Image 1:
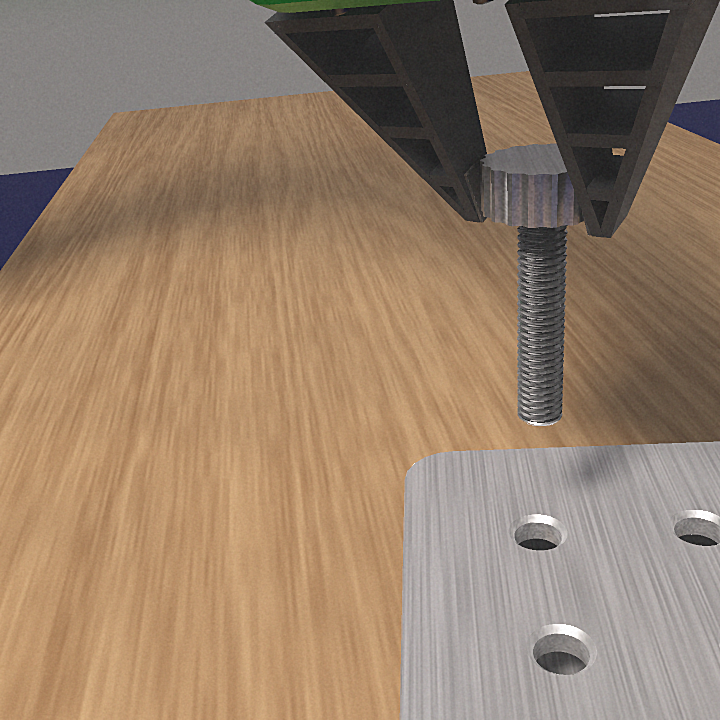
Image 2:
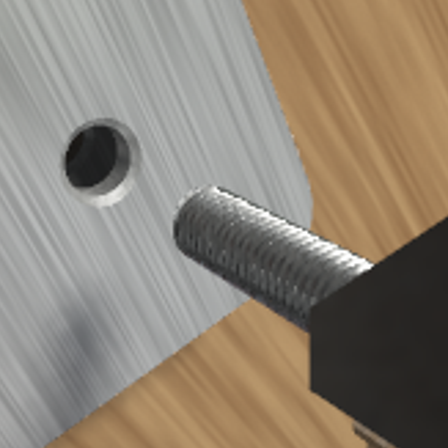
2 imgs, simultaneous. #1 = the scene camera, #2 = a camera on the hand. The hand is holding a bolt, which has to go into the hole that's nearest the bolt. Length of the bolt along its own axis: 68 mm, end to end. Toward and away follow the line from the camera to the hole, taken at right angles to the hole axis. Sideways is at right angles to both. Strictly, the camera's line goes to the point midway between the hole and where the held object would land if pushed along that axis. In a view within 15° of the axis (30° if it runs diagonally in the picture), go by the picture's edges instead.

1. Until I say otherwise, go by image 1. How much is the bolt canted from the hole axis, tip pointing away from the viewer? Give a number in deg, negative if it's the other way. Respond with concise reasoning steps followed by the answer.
Tip at (539, 415)
50 mm back along its center line: (542, 234)
If it were straight, that would be at (541, 234)
The difference has a component of 0.3 px toward the viewer
At about 1.34 px/mm, that's 0.3 / 1.34 = 0.2 mm
Its rear end leans asin(0.2 / 50) = 0° that way
Answer: 0
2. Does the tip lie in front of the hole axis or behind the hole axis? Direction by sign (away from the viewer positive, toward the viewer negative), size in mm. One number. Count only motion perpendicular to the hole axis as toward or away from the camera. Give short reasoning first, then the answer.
Image 1: tip at (539, 415), hole at (537, 531)
Image 2: tip at (204, 221), hole at (101, 163)
Let g be the gap along the axis, d the offset away from image 1's camera, and s the offset to the right in image 1
s ≈ 0.1 mm
In image 1 it looks 30.2 mm out along the axis: 0.79 g + 0.61 d = 30.2
In image 2 it looks 0.1 mm across the axis (down is positive): 0.62 d + 0.78 s = 0.1
Solving: g = 38.2 mm, d = 0.0 mm
Answer: 0.0
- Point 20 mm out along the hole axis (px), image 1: (538, 472)
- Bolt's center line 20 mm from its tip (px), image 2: (275, 262)
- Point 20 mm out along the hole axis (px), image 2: (151, 191)
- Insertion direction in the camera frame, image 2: [-0.51, -0.38, 0.78]
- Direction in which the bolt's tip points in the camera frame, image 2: [-0.50, -0.37, 0.78]
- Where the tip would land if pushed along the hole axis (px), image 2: (101, 163)
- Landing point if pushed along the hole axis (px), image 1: (538, 531)
